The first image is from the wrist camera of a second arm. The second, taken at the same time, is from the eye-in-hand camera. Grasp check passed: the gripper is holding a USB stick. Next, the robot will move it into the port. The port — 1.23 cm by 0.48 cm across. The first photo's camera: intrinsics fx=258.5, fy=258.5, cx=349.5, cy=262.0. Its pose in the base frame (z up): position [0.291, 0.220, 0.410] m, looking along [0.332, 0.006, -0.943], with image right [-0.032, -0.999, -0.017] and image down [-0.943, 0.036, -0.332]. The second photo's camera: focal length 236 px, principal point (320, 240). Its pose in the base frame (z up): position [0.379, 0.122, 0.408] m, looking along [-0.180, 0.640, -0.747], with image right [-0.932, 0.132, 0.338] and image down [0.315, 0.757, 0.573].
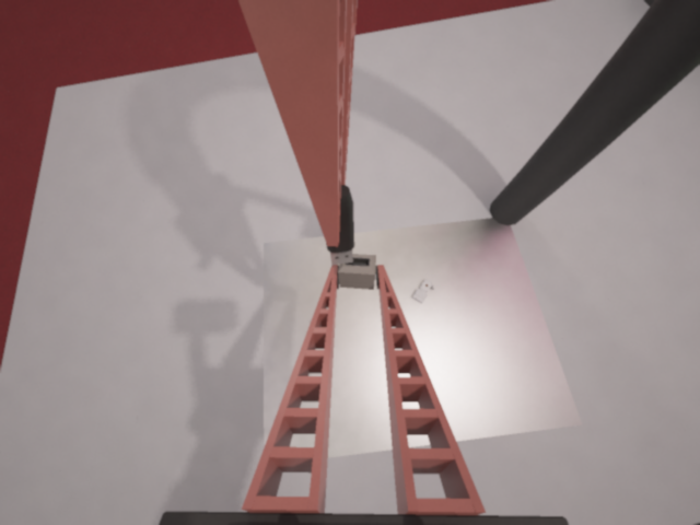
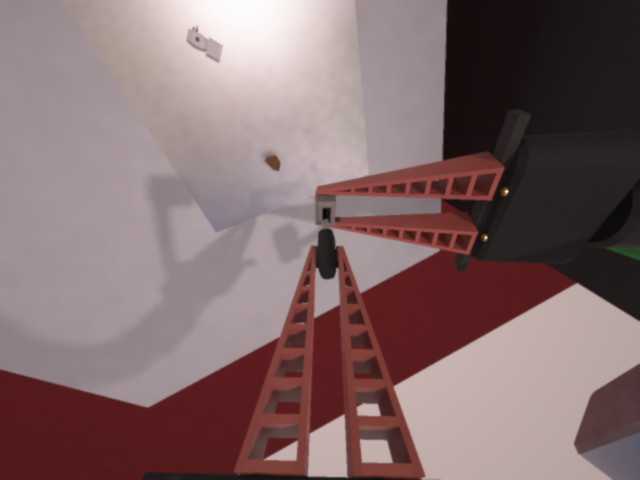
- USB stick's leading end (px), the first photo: (341, 260)
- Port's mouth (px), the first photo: (357, 261)
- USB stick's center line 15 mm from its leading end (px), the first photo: (340, 241)
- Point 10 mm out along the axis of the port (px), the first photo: (357, 249)
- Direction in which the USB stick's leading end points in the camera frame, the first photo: [0.03, 0.65, 0.76]
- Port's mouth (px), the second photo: (326, 215)
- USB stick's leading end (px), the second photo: (326, 225)
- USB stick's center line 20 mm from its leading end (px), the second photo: (326, 244)
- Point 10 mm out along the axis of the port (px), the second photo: (326, 224)
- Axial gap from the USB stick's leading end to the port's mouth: 0.2 mm
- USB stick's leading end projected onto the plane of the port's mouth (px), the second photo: (326, 225)
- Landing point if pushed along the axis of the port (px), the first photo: (341, 261)

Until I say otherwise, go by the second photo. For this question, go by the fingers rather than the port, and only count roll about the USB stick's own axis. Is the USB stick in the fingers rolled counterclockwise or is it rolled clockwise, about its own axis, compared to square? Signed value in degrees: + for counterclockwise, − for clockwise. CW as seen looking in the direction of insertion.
+15.4

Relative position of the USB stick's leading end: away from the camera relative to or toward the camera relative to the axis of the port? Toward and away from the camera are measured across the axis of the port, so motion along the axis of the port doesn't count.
Away

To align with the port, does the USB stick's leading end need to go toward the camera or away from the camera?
Toward

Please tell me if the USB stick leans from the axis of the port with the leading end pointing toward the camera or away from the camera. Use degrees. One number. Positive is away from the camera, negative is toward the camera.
-0.4

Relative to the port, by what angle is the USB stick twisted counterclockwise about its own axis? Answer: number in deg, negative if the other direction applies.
+15.4
